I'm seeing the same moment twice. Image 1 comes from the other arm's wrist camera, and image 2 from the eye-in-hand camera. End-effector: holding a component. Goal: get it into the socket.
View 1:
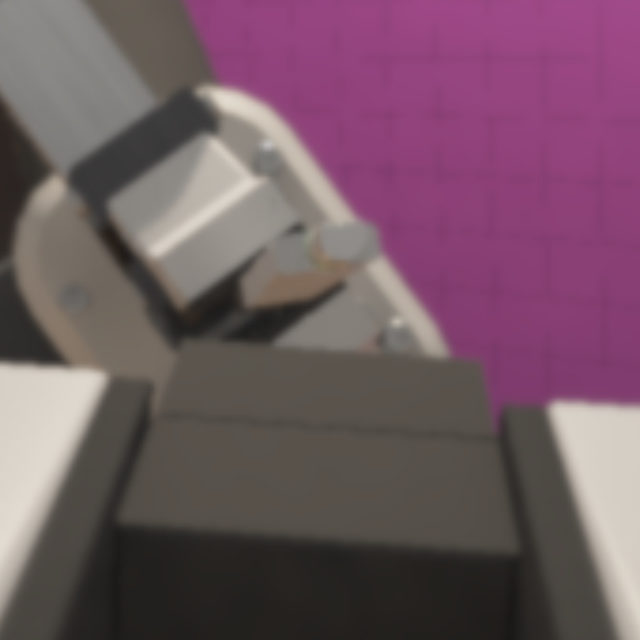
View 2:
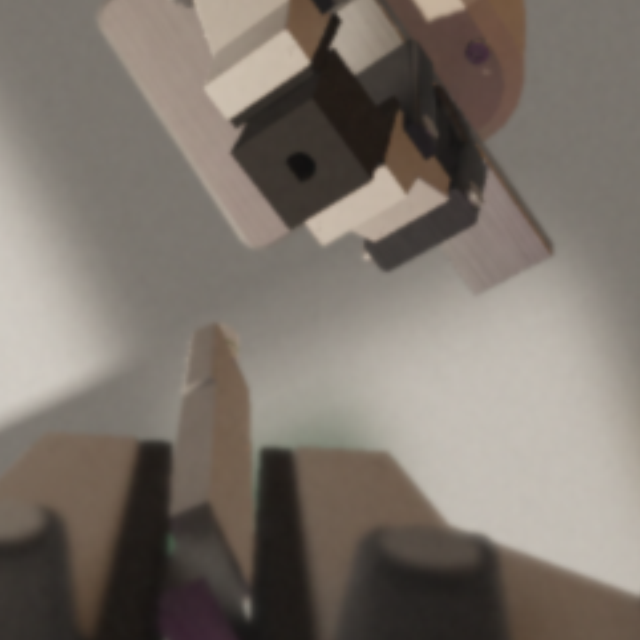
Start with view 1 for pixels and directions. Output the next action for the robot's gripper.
Tilt the component's rear end 7.0 deg right and 20.5 deg to the near side, pivoting on its tip. Roll it 11.6 deg counterclockwise, as seen from its rear end. Move the component 1.9 mm to the far side. Then push it straight in.
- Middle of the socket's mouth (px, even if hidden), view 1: (322, 488)
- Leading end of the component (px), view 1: (342, 236)
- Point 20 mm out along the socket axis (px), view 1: (332, 369)
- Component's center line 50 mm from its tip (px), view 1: (284, 281)
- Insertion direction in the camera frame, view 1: [-0.08, 0.23, -0.97]
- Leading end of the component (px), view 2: (222, 340)
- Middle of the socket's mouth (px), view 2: (300, 167)
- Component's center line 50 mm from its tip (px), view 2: (213, 501)
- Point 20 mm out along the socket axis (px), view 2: (277, 226)
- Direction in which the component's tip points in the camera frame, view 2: [0.05, -0.24, 0.97]
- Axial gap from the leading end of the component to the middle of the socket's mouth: 48.4 mm
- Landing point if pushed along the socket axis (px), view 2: (290, 173)
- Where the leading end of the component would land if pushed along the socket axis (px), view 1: (325, 454)
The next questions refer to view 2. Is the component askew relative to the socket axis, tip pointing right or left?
Left
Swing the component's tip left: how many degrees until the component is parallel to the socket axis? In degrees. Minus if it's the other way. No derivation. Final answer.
-4.8
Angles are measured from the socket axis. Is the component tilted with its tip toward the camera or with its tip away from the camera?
It's tilted 21.1° with its tip away from the camera.
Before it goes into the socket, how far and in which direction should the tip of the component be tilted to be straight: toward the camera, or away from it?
21.1° toward the camera
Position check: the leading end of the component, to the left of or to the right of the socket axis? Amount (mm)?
Left, 1.1 mm
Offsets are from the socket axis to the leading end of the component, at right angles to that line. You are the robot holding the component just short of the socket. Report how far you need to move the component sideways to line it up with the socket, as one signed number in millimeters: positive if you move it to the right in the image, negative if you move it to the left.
+1.1 mm
